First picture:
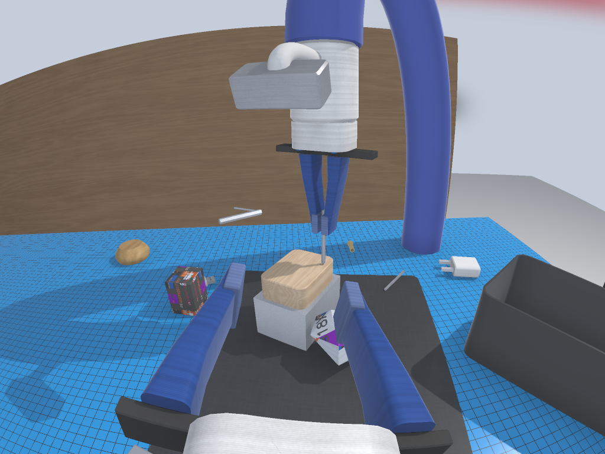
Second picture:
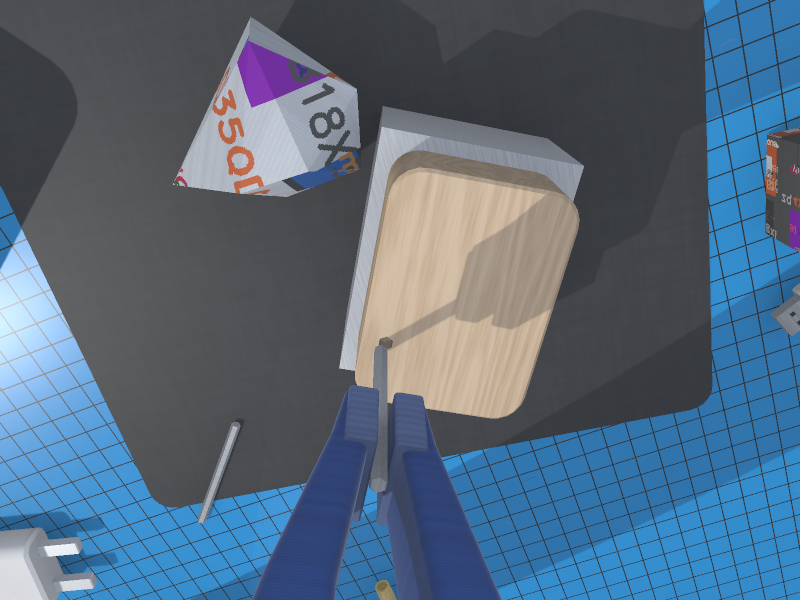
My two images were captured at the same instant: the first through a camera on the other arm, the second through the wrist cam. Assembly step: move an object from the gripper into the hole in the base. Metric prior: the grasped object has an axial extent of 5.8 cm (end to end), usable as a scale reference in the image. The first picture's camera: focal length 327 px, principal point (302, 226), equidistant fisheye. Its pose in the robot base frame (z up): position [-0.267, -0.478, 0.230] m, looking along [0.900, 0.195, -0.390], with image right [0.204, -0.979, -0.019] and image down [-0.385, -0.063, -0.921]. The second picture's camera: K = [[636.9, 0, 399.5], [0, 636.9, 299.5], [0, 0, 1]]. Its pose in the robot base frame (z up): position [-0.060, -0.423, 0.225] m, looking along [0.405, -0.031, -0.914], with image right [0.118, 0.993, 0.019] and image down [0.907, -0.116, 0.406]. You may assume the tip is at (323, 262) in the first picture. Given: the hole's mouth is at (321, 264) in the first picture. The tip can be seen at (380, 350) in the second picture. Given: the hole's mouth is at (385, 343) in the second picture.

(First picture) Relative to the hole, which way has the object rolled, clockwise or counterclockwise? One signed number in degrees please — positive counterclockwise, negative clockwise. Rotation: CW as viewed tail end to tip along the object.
0
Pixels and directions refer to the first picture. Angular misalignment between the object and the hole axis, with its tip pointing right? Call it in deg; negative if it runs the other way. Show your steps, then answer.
Tip at (323, 262)
50 mm back along its center line: (323, 217)
If it were straight, that would be at (323, 217)
The difference has a component of 0.0 px right
At about 1.03 px/mm, that's 0.0 / 1.03 = 0.0 mm
Its tail end leans asin(0.0 / 50) = 0° that way
Answer: 0
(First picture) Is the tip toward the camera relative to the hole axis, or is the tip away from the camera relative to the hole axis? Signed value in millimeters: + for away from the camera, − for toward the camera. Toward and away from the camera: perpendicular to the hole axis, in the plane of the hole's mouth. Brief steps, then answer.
The first picture: tip at (323, 262), hole at (321, 264)
The second picture: tip at (380, 350), hole at (385, 343)
Let g be the gap along the axis, d the offset away from the first picture's camera, and s the offset to the right in the first picture
s ≈ 1.8 mm
In the first picture it looks 1.6 mm out along the axis: 0.87 g + 0.49 d = 1.6
In the second picture it looks 2.0 mm out along the axis: 0.47 g + 0.85 d + 0.24 s = 2.0
Solving: g = 1.2 mm, d = 1.2 mm
Answer: 1.2
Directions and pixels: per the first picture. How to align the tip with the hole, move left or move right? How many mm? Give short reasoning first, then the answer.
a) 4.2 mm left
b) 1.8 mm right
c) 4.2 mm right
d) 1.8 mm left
Tip at (323, 262), hole at (321, 264)
Gap along the axis ≈ 1.2 mm
Pushed straight in, it lands at (323, 263)
Its miss has a component of 1.7 px right
Scale that way ≈ 0.96 px/mm
Offset = 1.7 / 0.96 = 1.8 mm
Answer: d
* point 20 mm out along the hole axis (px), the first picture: (321, 247)
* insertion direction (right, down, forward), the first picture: [0.02, 0.92, 0.39]
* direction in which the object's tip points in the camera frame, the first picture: [0.02, 0.92, 0.39]
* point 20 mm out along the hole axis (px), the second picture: (385, 379)
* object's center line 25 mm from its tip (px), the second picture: (379, 398)
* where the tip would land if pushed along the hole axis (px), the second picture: (380, 348)
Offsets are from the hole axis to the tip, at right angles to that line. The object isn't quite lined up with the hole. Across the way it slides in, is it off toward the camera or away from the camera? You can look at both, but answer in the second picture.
away
